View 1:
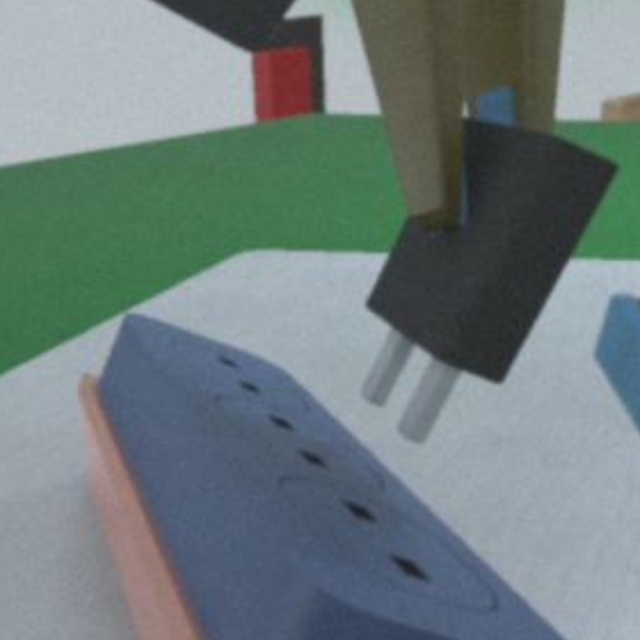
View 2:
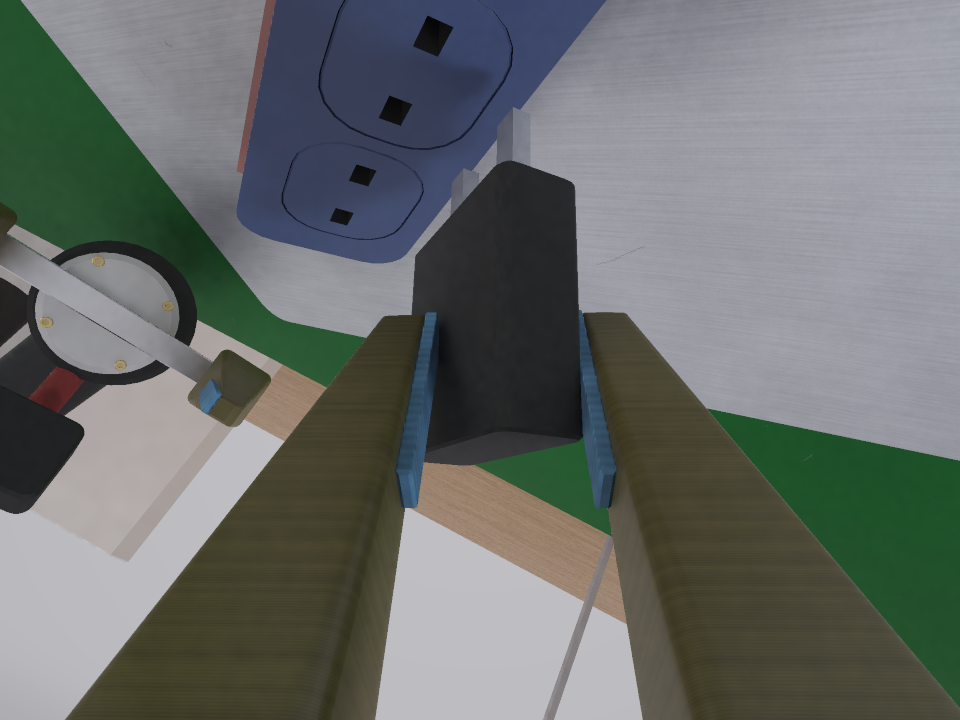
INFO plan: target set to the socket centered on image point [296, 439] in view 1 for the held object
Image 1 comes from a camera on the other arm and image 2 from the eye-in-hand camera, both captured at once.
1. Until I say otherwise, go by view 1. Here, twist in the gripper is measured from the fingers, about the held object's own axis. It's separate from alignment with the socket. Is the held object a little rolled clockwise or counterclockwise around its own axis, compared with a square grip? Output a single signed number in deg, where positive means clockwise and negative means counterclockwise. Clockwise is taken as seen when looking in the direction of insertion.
30
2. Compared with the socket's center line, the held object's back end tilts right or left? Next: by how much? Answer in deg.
1 degree right
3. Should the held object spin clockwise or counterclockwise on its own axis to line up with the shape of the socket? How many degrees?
0 degrees
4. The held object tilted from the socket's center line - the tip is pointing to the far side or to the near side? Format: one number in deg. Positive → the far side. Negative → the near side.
1
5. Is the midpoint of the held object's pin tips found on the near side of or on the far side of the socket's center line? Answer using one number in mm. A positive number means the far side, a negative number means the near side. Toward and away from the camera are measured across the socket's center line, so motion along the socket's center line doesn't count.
8
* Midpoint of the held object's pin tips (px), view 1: (388, 418)
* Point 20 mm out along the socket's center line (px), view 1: (334, 357)
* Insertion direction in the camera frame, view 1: [-0.37, 0.90, 0.24]
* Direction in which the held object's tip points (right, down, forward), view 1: [-0.38, 0.89, 0.27]
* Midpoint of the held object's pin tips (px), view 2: (487, 149)
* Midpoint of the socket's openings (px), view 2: (412, 76)
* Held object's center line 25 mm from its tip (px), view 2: (485, 253)
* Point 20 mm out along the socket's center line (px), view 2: (407, 155)
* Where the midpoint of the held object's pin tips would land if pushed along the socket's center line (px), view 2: (488, 107)
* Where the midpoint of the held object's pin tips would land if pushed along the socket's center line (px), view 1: (366, 463)
